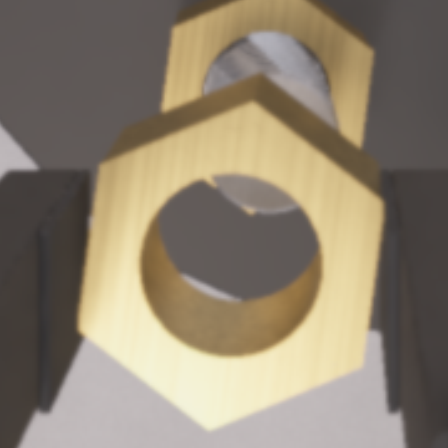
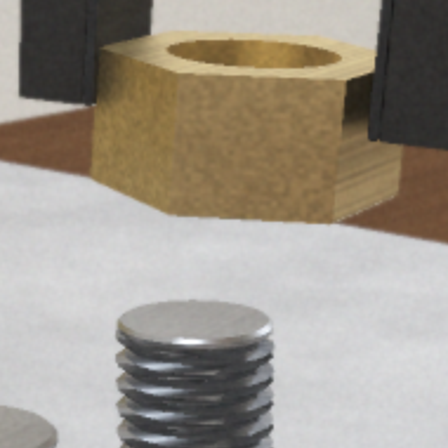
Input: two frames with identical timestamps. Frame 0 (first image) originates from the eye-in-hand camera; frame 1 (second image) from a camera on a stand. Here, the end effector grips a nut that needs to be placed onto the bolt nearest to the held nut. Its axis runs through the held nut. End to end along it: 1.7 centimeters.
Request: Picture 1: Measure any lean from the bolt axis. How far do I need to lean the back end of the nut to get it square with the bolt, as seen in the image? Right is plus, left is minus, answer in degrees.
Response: 4°
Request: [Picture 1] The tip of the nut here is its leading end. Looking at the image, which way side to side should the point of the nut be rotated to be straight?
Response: Left
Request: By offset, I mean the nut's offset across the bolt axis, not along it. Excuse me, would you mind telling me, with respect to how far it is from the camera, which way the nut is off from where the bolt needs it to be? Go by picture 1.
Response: Too far from the camera
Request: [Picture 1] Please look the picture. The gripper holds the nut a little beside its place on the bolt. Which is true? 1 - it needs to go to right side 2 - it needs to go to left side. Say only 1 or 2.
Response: 1
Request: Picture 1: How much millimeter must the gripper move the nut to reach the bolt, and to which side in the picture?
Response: 4.6 mm to the right
